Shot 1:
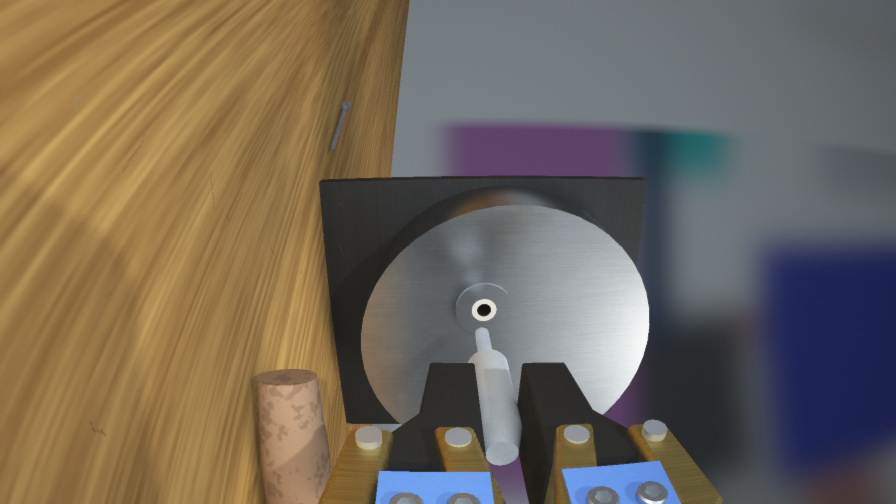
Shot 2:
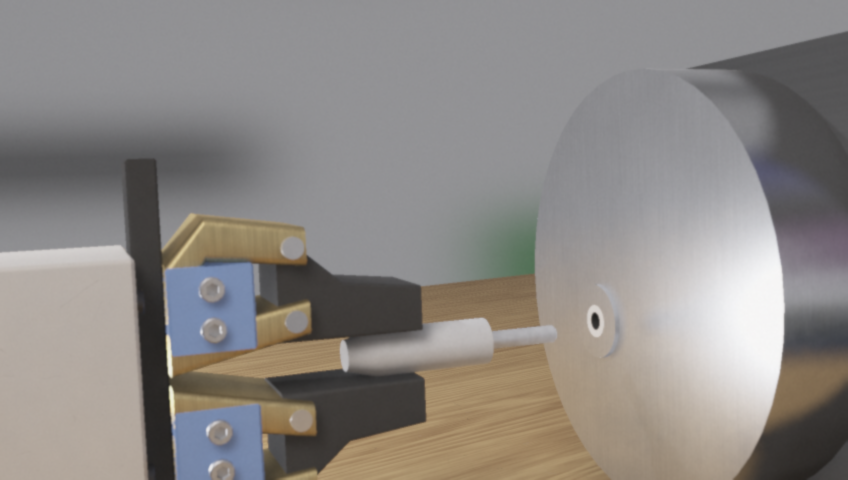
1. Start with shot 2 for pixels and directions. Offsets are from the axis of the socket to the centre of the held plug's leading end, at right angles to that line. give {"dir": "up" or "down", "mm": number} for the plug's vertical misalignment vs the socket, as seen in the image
{"dir": "down", "mm": 2.0}

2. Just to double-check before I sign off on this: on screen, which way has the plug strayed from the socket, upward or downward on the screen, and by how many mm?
Downward, 2.0 mm

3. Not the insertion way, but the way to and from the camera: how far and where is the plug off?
0.8 mm too close to the camera

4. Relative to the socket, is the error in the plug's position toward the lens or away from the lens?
Toward the lens

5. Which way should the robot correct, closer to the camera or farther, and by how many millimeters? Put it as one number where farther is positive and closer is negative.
+0.8 mm
